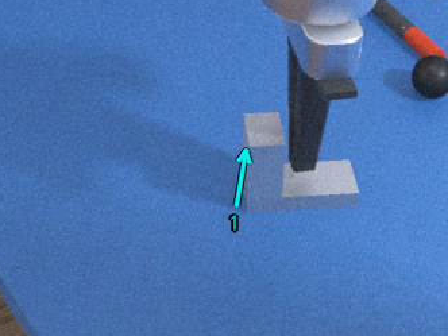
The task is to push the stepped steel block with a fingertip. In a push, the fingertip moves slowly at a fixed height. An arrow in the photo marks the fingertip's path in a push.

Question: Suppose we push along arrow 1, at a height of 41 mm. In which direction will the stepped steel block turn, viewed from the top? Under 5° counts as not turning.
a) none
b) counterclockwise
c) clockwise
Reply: c

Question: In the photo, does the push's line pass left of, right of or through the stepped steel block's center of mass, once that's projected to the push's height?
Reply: Left of it

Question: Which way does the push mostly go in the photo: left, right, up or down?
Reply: up

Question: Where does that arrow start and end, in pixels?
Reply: From (236, 205) to (246, 150)
